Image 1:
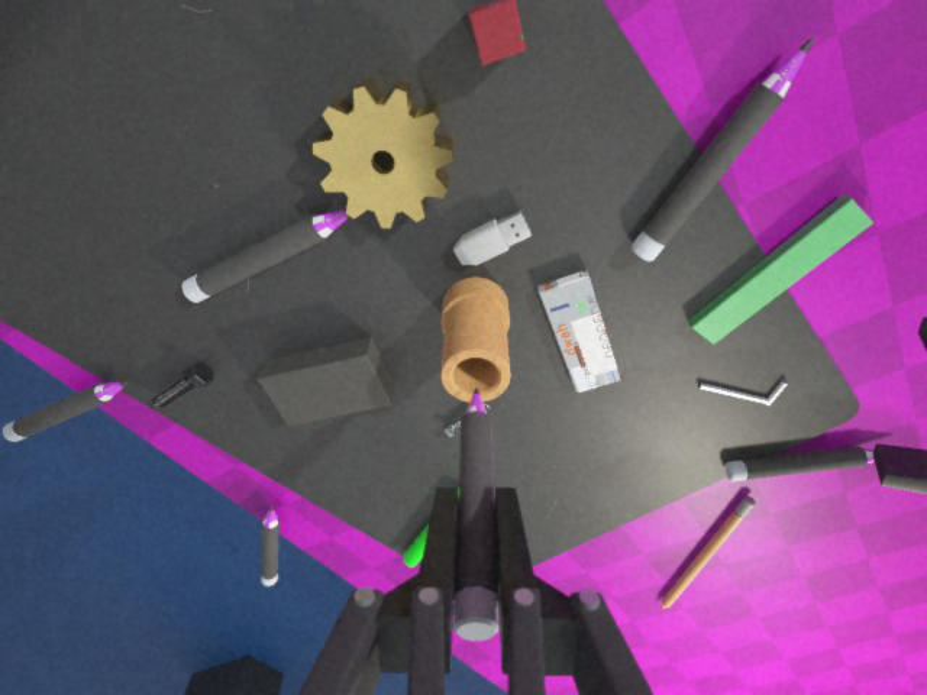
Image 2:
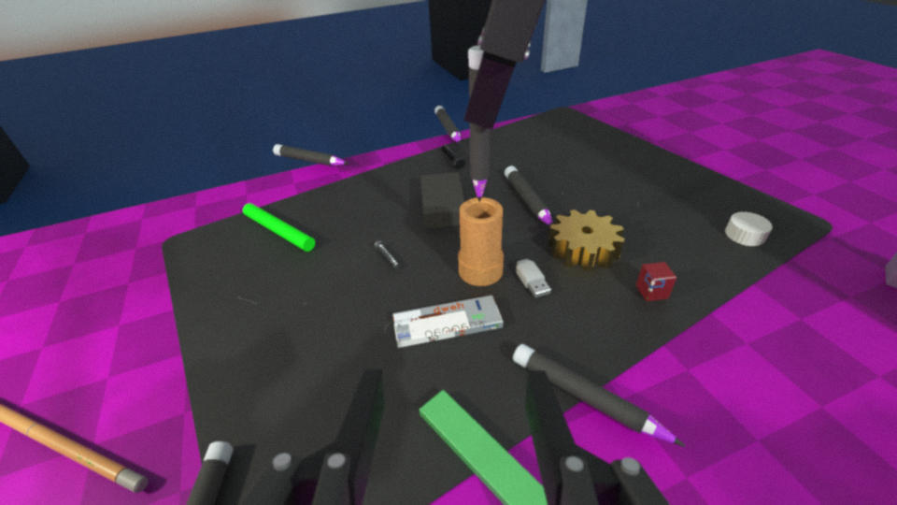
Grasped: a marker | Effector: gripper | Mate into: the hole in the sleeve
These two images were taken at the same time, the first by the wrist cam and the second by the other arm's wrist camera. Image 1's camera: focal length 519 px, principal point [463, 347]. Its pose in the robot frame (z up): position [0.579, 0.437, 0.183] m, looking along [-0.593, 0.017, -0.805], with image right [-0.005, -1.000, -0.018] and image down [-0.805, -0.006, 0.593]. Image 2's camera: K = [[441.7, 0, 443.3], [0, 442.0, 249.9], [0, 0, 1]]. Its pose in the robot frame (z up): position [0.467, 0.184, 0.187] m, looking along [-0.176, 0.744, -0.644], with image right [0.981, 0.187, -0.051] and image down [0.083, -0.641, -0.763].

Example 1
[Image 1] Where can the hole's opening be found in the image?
[475, 377]

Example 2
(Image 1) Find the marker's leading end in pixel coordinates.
[476, 388]

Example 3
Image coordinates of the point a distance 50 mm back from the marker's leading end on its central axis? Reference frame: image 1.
[476, 484]

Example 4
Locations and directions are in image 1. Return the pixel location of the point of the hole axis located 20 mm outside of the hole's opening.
[475, 409]

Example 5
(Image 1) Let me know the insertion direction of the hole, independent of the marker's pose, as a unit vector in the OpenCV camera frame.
[0.02, -0.59, 0.81]

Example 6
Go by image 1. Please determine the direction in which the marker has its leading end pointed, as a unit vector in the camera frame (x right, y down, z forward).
[0.02, -0.59, 0.80]

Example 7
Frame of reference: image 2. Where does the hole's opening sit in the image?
[481, 209]

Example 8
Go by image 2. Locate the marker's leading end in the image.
[479, 201]

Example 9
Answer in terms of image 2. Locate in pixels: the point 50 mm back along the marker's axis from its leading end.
[479, 133]

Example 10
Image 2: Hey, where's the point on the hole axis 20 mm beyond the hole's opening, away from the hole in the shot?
[481, 184]

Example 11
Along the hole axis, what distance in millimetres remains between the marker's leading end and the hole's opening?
6 mm

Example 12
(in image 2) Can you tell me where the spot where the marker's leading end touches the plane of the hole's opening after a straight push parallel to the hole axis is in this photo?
[479, 209]

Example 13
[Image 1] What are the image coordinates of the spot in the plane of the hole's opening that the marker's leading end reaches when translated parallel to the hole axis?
[476, 379]

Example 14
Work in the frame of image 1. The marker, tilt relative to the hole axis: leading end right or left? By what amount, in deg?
0°

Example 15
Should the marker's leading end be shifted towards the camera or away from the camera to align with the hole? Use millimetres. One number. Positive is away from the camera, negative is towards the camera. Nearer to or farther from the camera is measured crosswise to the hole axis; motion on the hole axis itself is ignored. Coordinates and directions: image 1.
-1
